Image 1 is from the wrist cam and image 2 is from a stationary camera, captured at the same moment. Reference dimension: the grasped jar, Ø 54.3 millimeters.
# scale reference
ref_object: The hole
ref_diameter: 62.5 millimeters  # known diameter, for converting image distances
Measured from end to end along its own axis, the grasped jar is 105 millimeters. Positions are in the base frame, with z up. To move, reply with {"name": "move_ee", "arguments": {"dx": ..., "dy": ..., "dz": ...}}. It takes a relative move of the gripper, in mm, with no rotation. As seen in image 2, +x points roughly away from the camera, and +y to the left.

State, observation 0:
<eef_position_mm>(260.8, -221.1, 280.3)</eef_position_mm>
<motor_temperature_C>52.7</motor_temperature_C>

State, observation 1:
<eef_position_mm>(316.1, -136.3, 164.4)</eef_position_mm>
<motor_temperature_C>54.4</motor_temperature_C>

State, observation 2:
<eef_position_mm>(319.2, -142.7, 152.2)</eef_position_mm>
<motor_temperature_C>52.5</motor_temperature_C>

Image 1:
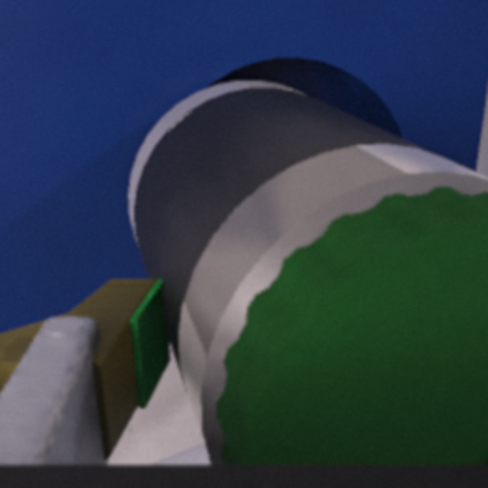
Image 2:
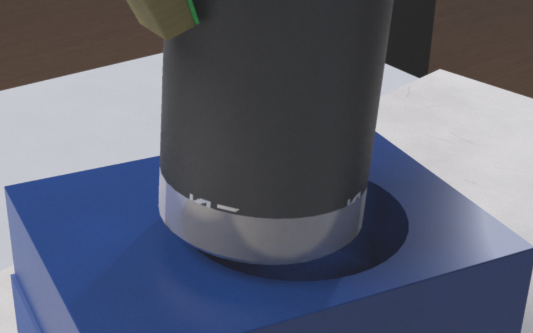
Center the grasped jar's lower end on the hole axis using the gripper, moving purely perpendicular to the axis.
{"name": "move_ee", "arguments": {"dx": 6.6, "dy": -9.1, "dz": 0.0}}
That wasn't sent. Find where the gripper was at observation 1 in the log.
(316.1, -136.3, 164.4)
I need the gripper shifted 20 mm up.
{"name": "move_ee", "arguments": {"dx": 0.0, "dy": 0.0, "dz": 20.0}}
